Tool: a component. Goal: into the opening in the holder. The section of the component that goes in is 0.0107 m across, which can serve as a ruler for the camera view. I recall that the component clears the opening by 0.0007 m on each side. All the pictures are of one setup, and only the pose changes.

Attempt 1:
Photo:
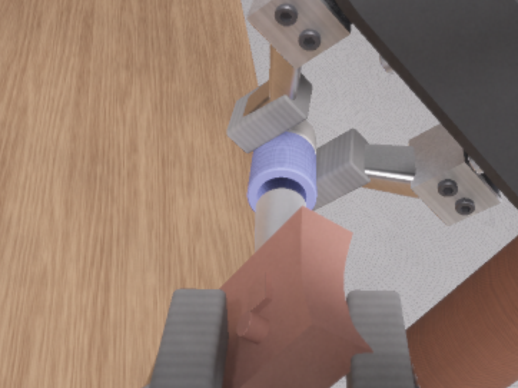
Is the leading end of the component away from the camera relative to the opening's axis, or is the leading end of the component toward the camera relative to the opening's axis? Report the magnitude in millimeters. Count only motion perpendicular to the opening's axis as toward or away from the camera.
toward, 12.9 mm
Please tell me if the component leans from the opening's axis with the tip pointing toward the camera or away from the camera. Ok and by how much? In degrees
toward, 3.0 degrees
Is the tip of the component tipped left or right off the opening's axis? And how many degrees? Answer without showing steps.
left, 4.4 degrees
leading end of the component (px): (280, 206)
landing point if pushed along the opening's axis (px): (284, 153)
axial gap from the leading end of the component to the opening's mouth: 18.6 mm

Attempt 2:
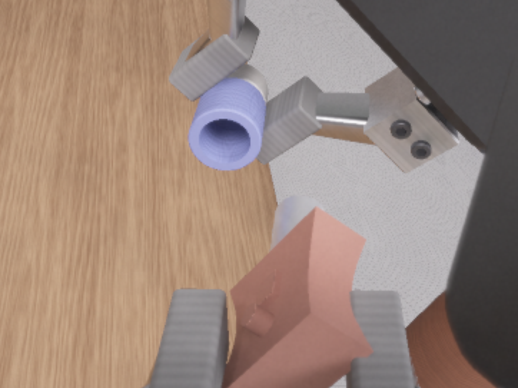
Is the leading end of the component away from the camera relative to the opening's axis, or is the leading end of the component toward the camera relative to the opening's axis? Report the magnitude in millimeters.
away, 3.9 mm
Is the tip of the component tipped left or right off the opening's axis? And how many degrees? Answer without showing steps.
right, 2.1 degrees
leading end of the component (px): (300, 214)
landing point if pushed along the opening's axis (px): (301, 164)
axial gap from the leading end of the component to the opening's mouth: 18.1 mm

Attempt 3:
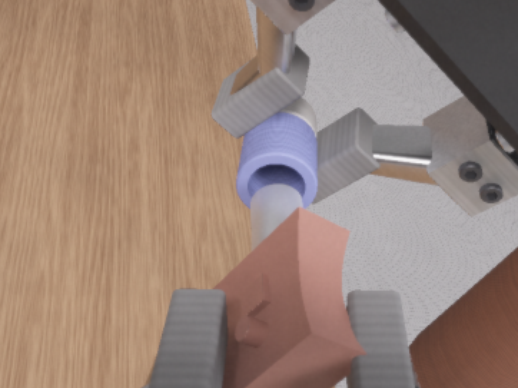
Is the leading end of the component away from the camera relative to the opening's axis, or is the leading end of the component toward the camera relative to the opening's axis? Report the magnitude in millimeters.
away, 1.7 mm
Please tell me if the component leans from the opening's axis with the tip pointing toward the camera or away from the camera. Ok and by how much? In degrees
toward, 6.5 degrees
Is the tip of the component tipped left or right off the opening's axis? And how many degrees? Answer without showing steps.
left, 6.0 degrees
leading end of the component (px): (276, 201)
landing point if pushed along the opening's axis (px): (276, 193)
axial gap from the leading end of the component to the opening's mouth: 2.4 mm

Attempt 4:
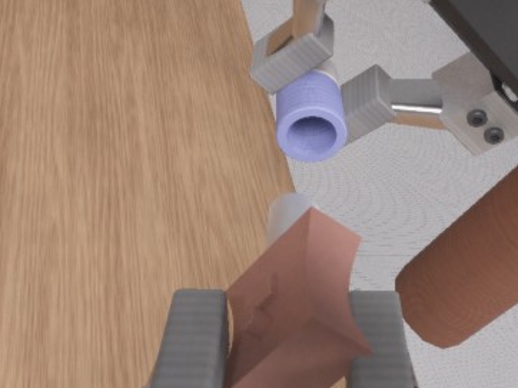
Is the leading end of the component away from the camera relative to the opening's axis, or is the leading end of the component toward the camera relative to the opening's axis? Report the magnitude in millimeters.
away, 1.5 mm
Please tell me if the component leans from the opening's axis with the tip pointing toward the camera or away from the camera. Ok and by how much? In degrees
away, 4.8 degrees
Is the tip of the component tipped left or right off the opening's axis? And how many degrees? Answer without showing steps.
right, 2.7 degrees
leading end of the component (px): (293, 211)
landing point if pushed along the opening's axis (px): (291, 142)
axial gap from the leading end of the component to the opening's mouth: 22.5 mm

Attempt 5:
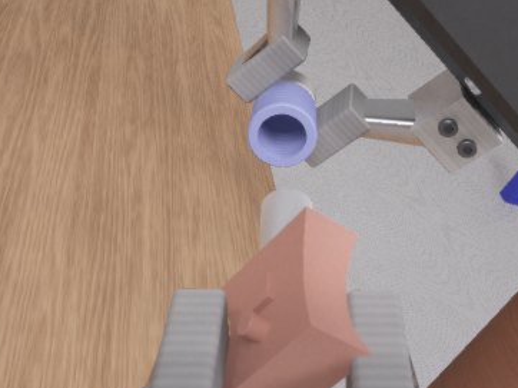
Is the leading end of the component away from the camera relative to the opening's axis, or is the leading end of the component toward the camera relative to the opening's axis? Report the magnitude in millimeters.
away, 3.7 mm
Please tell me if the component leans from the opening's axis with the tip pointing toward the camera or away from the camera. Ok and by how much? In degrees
toward, 11.6 degrees
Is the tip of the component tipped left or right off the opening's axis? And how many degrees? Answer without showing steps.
left, 2.9 degrees
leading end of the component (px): (286, 206)
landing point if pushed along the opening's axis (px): (290, 150)
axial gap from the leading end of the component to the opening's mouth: 24.7 mm

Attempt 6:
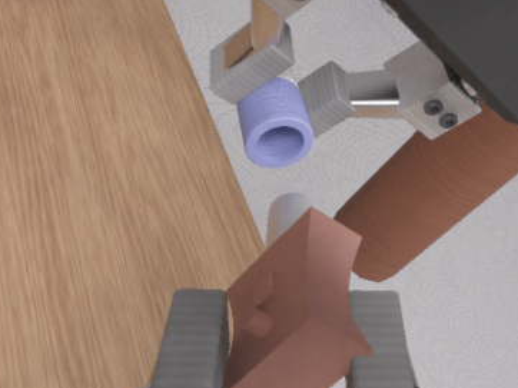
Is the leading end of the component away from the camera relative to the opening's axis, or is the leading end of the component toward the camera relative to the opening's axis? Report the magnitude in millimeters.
toward, 3.3 mm
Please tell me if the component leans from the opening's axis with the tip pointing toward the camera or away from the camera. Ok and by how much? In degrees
away, 12.4 degrees
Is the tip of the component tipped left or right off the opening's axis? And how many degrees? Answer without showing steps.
right, 10.9 degrees
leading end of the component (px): (293, 211)
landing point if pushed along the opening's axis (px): (275, 136)
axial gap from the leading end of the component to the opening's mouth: 22.8 mm

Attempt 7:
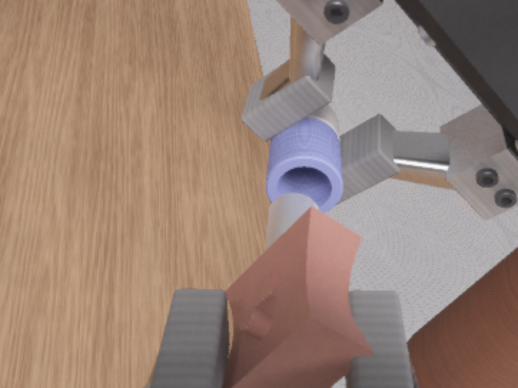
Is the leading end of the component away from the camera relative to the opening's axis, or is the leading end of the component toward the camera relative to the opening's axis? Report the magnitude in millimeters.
away, 0.2 mm
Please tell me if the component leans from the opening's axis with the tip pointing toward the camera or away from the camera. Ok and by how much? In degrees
0.0 degrees
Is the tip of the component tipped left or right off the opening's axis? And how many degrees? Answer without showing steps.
0.0 degrees
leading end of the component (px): (293, 211)
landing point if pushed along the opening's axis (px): (294, 189)
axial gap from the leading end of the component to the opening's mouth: 7.3 mm

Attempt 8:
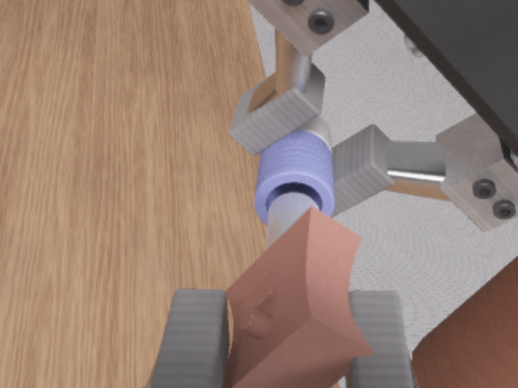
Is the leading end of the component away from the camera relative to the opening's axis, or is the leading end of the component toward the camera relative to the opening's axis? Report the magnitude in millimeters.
0.0 mm
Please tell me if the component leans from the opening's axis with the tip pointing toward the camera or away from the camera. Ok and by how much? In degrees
0.0 degrees
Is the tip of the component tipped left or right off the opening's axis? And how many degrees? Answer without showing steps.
0.0 degrees
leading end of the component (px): (293, 211)
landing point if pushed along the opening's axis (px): (294, 204)
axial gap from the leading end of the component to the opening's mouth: 2.2 mm
